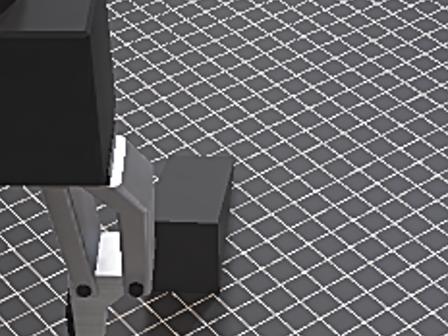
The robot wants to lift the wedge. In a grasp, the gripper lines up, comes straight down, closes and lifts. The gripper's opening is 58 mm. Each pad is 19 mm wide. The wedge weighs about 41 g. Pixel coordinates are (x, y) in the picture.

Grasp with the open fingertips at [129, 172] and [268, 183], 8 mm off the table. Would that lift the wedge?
Yes
